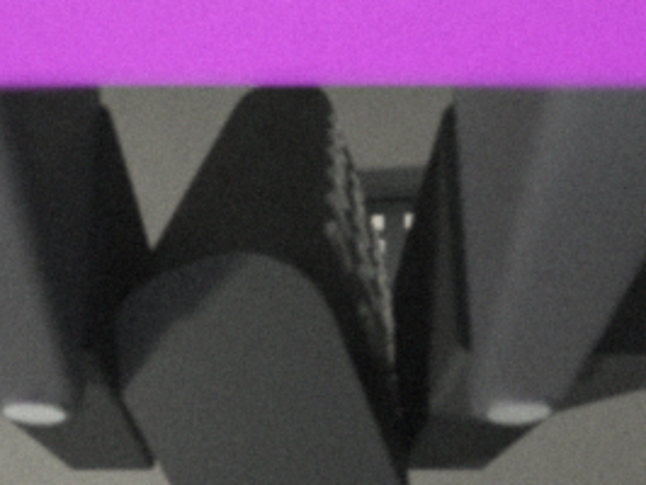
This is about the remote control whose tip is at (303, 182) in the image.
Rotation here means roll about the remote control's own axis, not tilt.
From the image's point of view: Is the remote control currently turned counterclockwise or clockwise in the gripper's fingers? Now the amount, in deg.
22.0° counterclockwise

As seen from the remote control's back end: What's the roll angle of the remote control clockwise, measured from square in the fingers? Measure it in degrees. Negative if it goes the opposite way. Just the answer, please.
-22.0

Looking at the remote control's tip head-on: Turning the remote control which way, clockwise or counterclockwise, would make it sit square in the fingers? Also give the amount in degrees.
22.0° counterclockwise

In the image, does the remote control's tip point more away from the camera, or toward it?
Away

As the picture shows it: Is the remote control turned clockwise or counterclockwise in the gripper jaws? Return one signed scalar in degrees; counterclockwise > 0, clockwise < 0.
22.0
